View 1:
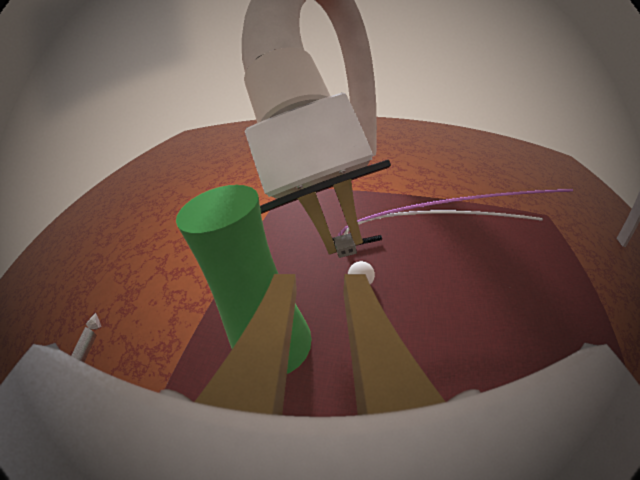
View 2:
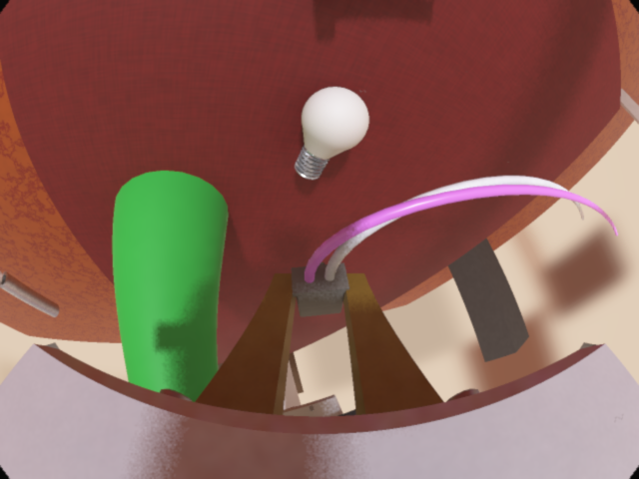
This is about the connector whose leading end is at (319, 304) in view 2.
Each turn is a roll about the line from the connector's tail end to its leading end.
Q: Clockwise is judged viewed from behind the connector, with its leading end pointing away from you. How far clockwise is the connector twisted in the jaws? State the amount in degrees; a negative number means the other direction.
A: -6
